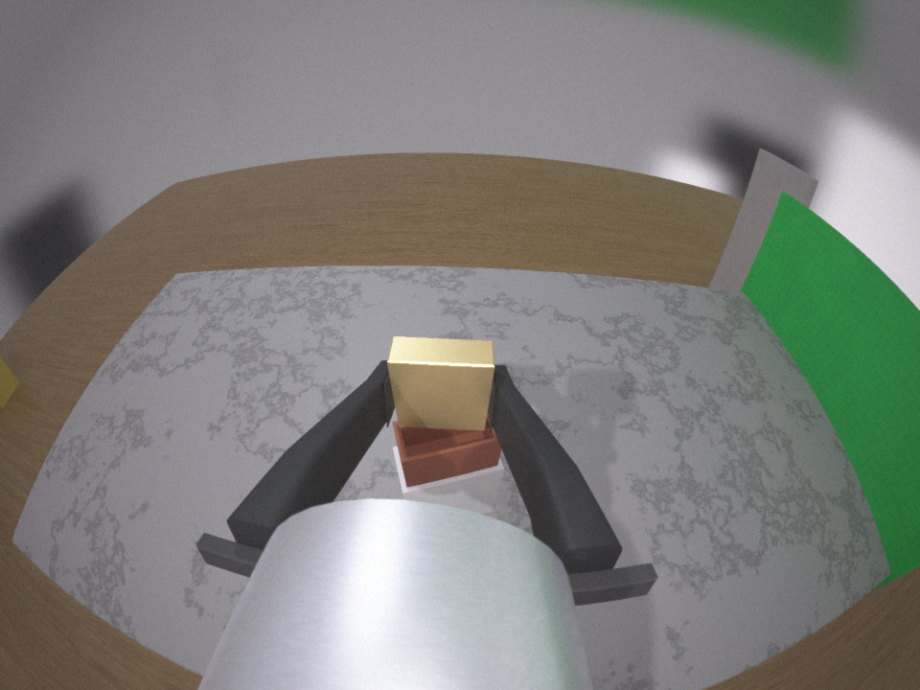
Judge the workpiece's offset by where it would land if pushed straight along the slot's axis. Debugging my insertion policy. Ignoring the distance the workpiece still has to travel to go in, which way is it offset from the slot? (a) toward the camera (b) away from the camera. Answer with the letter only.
b

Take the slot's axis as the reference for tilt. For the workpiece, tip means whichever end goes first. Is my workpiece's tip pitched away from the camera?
Yes.

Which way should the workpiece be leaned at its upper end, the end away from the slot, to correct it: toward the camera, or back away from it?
Back away from it

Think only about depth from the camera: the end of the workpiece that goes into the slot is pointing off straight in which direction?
Away from the camera

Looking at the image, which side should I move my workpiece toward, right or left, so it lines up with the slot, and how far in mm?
Right, 2.7 mm

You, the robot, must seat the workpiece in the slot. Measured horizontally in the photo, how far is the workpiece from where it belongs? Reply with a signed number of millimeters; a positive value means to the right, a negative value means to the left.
-2.7 mm

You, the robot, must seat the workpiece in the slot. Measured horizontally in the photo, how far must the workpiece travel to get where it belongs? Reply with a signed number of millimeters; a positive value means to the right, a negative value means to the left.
+2.7 mm

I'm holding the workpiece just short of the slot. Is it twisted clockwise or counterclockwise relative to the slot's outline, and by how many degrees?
Clockwise, 18.0 degrees.

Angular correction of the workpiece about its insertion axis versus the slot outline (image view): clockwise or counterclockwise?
counterclockwise
